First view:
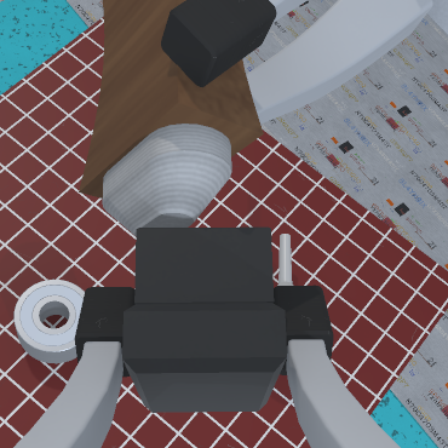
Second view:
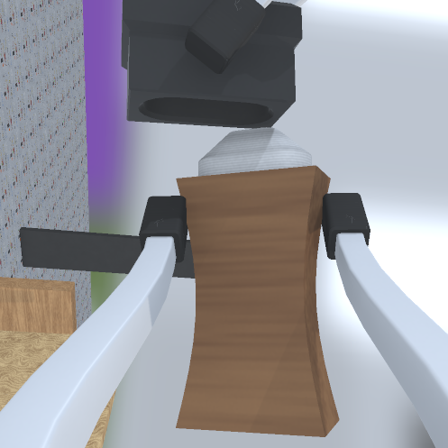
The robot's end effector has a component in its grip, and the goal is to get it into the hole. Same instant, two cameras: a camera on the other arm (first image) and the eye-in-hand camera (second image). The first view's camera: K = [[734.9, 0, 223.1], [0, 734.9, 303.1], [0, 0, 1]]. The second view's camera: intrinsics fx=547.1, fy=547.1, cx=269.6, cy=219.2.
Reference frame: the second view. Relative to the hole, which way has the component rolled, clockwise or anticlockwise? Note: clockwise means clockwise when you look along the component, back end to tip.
anticlockwise
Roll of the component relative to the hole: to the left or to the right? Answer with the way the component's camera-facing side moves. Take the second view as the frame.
left
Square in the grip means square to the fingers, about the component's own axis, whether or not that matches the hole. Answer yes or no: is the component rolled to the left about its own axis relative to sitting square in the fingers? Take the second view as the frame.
yes
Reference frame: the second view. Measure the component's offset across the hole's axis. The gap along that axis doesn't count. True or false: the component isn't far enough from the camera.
False
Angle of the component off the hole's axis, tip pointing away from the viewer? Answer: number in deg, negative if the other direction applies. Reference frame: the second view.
0
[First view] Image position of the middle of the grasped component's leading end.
(163, 228)
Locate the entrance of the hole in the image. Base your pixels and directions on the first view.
(204, 266)
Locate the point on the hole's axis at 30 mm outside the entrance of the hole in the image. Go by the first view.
(203, 124)
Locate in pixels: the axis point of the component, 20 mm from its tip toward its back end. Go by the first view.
(164, 124)
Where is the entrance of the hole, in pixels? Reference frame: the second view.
(207, 112)
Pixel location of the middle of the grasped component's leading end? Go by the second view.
(253, 132)
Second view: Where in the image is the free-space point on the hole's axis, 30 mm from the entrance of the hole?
(208, 239)
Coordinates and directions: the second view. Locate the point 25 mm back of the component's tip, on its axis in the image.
(255, 230)
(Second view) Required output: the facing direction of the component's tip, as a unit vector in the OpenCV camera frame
[-0.02, -0.99, 0.13]
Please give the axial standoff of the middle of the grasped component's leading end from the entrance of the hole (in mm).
2 mm
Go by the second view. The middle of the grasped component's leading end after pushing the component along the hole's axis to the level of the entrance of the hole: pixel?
(253, 124)
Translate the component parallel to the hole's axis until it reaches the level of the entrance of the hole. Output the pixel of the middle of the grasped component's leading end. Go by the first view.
(163, 239)
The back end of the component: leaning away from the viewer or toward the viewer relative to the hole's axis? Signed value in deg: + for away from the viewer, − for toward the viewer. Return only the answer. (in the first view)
0
